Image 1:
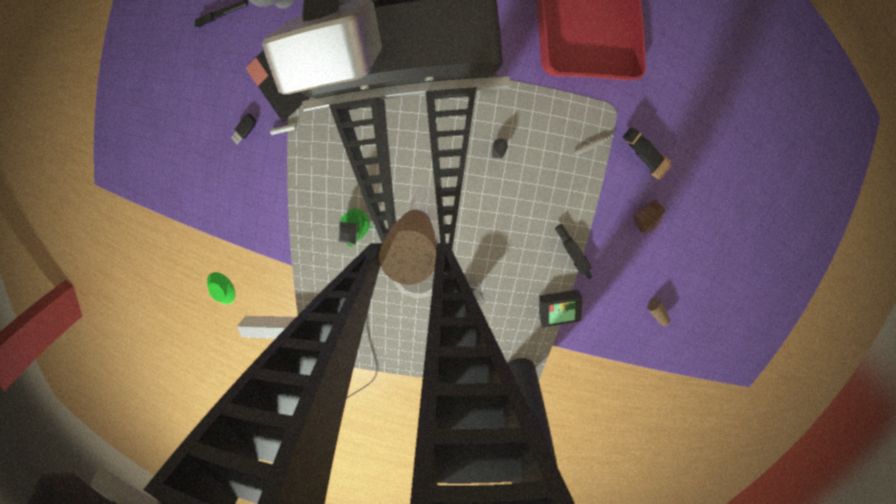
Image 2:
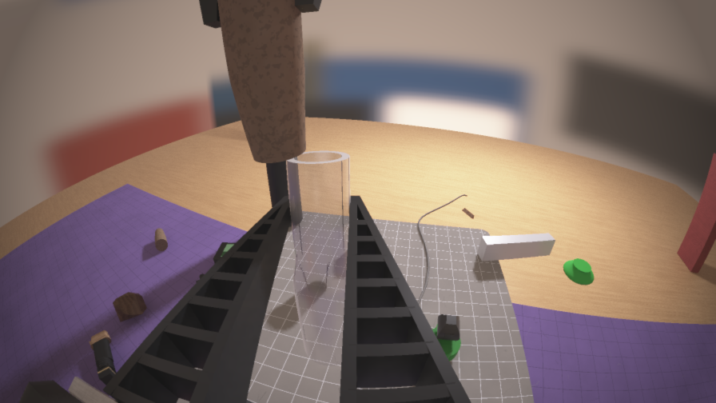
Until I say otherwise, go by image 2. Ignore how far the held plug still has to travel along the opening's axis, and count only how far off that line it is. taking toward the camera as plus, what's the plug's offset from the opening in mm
+36.8 mm
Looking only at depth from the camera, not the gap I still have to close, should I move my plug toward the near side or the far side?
Toward the far side.
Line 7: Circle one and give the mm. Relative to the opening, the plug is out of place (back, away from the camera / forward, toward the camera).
Forward, toward the camera, 36.8 mm
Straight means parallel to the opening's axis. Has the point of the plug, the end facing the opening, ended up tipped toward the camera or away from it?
Away from it
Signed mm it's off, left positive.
13.1 mm
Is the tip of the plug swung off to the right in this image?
Yes.
